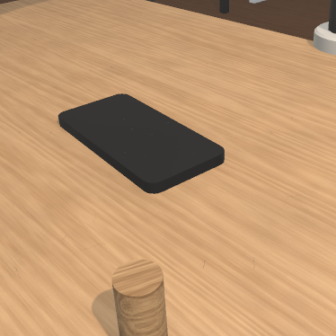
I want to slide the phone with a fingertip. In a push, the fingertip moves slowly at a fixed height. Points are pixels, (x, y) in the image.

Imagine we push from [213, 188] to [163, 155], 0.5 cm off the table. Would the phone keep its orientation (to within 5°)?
Yes.
